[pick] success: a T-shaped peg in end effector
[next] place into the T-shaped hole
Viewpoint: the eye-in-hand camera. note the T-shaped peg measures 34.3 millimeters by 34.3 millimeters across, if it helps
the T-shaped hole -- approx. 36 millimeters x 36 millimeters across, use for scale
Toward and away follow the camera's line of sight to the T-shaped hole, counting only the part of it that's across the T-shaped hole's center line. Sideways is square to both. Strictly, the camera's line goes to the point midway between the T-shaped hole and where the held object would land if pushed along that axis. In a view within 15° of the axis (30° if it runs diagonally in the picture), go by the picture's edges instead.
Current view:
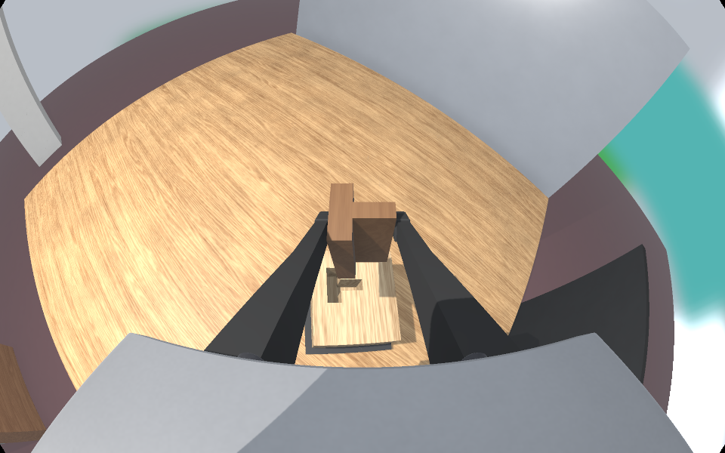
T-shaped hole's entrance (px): (344, 284)
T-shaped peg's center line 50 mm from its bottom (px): (362, 221)
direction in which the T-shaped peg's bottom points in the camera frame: [0.00, 0.48, 0.88]
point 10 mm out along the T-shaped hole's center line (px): (346, 282)

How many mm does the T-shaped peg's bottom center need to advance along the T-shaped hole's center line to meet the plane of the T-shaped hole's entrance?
Can't tell exactly at this size: probably 63 to 91 mm. A closer look would help.
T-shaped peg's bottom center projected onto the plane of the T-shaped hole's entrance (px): (345, 285)
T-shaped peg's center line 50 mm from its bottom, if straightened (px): (382, 221)

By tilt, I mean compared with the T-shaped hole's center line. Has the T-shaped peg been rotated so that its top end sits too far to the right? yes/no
no

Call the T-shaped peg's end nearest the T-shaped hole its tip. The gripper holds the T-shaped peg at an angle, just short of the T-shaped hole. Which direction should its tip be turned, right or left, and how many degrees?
Left, 11 degrees

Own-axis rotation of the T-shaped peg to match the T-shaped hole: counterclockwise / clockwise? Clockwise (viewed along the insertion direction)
counterclockwise

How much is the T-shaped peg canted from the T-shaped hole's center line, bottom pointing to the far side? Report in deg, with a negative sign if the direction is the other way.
6

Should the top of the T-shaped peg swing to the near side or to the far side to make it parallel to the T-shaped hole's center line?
far side
